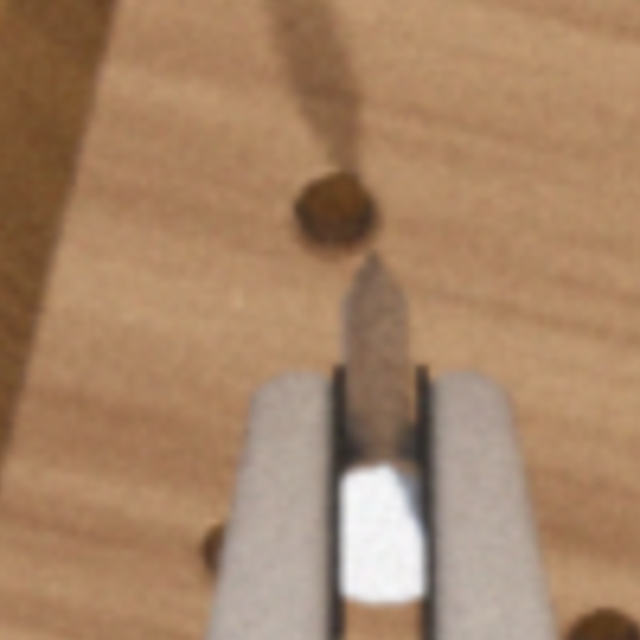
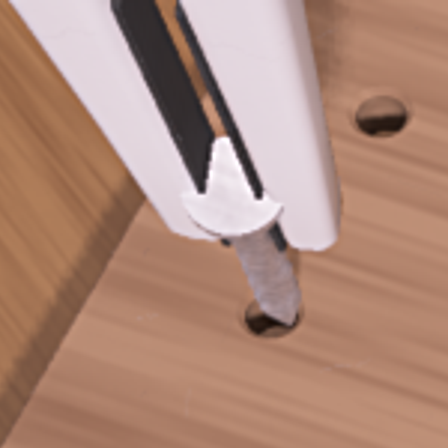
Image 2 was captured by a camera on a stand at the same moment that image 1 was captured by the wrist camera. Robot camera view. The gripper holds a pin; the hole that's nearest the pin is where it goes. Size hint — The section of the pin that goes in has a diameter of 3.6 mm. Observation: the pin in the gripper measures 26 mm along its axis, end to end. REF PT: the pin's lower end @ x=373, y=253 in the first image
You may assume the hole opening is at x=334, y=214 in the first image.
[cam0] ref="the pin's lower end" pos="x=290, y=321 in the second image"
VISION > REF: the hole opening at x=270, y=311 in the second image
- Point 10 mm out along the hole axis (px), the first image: x=332, y=278
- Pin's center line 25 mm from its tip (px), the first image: x=383, y=523
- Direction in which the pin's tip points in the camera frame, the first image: [0.08, -0.53, 0.84]
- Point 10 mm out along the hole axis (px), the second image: x=251, y=238
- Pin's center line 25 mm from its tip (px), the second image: x=236, y=191
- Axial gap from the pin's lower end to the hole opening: 1.4 mm
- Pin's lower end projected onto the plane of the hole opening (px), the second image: x=292, y=331
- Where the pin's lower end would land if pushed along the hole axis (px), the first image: x=373, y=244
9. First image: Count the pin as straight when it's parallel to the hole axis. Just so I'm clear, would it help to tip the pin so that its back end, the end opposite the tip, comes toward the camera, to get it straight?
Yes
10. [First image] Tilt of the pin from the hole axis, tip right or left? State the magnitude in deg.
Left, 1.3°
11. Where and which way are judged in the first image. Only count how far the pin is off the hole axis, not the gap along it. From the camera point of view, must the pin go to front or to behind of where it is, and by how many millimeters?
To front, 1.7 mm
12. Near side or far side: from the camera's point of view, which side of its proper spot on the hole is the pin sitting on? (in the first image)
Far side
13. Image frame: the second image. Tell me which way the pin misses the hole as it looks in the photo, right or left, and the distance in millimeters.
Right, 1.3 millimeters
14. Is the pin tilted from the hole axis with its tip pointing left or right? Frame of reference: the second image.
Right
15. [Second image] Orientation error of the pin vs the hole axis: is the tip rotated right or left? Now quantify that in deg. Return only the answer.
Right, 3.4°
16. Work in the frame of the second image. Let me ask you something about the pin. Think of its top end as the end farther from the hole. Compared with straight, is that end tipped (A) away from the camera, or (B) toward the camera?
B
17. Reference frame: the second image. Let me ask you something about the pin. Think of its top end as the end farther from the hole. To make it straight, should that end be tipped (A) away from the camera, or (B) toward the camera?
A
